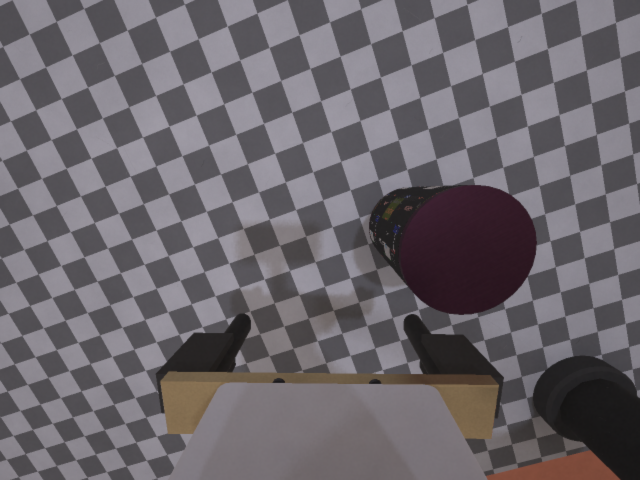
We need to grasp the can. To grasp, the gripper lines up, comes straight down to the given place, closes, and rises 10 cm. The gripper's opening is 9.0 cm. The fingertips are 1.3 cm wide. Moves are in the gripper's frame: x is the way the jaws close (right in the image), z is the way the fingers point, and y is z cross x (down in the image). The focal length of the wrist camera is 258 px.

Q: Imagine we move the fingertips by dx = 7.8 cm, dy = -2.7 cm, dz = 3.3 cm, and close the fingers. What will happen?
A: It's held firmly, and lifts cleanly.

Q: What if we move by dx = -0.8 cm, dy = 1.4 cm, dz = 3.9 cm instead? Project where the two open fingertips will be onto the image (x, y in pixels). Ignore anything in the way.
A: [256, 314] and [376, 314]

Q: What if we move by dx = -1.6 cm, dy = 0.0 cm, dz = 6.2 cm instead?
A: [254, 285] and [362, 285]
